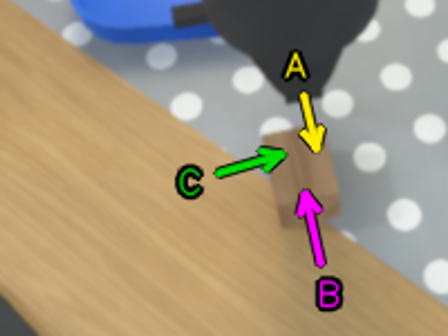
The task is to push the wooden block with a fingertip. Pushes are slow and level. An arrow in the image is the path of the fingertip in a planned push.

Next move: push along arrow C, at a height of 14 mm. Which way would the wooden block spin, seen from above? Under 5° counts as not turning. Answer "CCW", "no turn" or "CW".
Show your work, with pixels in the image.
The push goes from (218, 173) to (281, 154).
In the image, it goes mostly right.
The center of mass is at (301, 176).
The push's line passes above the center of mass.
Pushing right, above the center of mass, turns it clockwise.
Answer: CW
